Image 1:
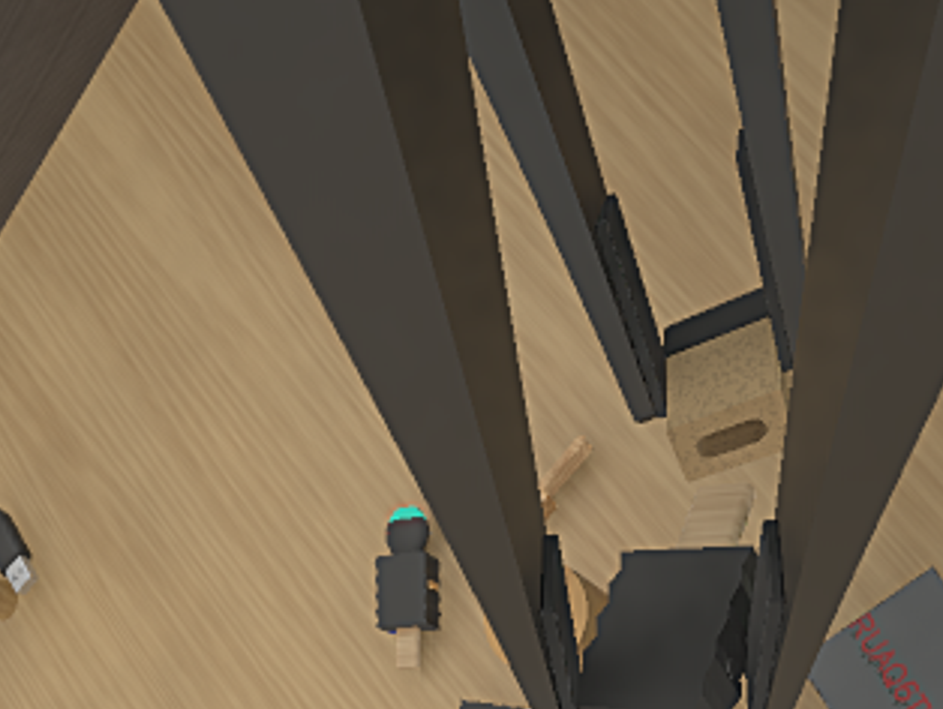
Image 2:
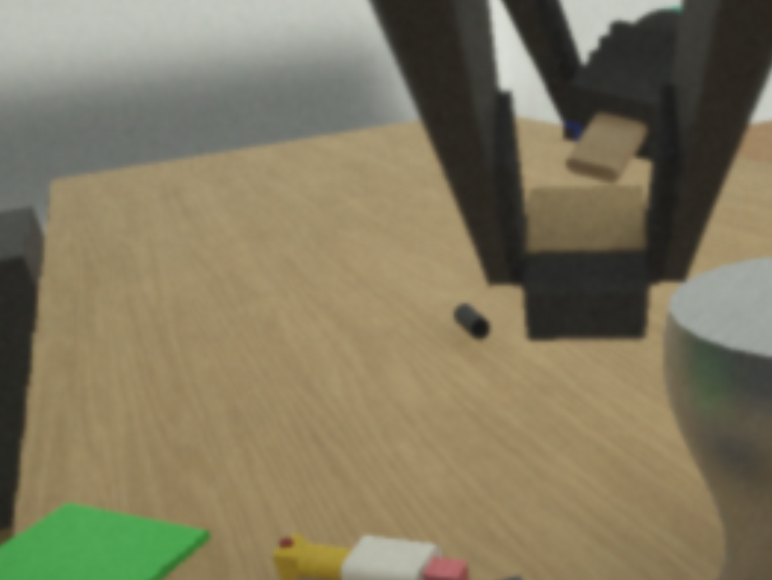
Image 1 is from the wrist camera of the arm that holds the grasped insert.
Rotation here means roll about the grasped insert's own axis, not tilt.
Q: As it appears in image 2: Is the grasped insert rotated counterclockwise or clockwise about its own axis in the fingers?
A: clockwise

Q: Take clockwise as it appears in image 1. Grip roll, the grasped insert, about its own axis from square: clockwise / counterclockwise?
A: counterclockwise

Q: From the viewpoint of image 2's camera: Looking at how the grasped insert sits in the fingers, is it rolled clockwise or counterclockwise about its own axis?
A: clockwise
